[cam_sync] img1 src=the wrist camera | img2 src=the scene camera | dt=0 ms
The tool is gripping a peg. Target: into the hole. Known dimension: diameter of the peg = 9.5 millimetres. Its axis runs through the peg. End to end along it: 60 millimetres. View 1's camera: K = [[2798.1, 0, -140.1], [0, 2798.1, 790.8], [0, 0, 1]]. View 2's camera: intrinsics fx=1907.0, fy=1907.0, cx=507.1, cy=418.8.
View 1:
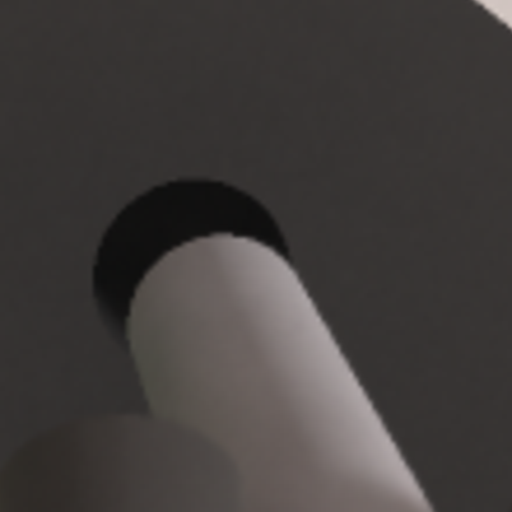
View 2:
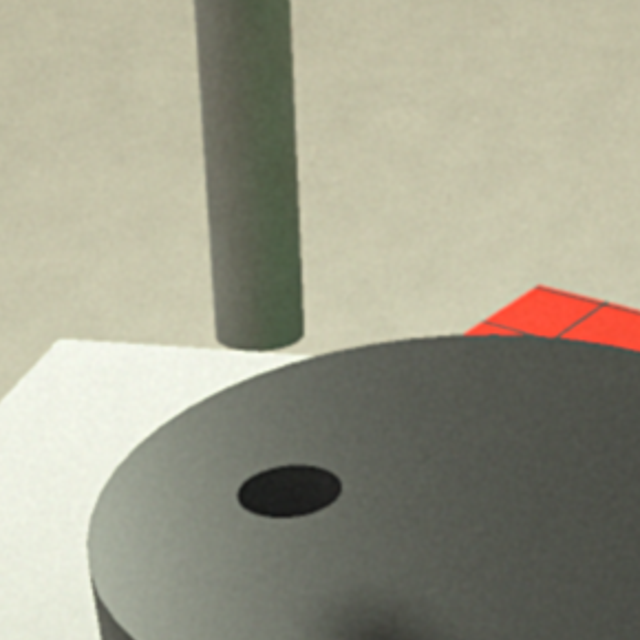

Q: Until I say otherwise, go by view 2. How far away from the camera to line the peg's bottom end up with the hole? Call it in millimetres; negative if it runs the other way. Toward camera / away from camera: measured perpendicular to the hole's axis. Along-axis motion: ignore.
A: 0.1

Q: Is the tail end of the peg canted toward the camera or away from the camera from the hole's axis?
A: Away

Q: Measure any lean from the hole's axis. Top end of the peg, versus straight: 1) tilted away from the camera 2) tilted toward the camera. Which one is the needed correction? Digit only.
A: 2

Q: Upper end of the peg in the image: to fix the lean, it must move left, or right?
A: left

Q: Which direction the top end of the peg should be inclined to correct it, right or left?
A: It should be inclined to the left.
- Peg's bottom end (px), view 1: [217, 324]
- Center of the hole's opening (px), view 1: [191, 278]
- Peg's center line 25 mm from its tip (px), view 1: [283, 470]
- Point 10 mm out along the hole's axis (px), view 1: [203, 313]
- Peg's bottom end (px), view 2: [260, 334]
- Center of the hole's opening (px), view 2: [289, 491]
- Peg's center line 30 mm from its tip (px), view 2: [245, 56]
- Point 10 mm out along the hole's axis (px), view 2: [281, 411]
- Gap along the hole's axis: 19.6 mm
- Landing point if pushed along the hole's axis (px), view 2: [277, 492]
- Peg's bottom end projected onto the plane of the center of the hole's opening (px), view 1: [193, 255]
